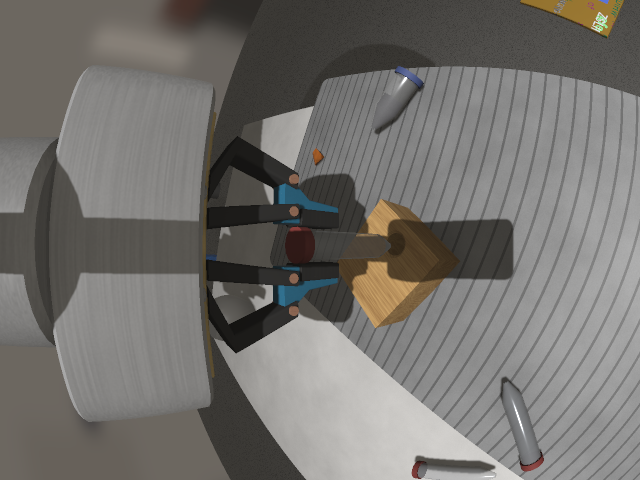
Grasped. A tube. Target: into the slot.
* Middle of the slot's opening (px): (393, 244)
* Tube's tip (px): (388, 245)
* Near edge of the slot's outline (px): (403, 245)
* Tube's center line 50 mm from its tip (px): (335, 245)
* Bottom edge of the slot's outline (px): (392, 255)
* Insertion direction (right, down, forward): [0.76, 0.07, 0.65]
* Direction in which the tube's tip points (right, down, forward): [0.76, 0.01, 0.65]
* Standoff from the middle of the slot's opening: 10 mm
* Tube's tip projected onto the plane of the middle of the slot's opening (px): (397, 246)
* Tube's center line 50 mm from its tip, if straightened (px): (335, 239)
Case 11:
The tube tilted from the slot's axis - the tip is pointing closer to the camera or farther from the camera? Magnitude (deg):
0.0°
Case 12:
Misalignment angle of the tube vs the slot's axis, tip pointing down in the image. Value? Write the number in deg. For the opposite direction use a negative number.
-3.6
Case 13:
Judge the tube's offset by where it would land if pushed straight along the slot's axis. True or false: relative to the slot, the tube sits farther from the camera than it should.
False
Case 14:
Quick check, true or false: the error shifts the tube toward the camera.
True
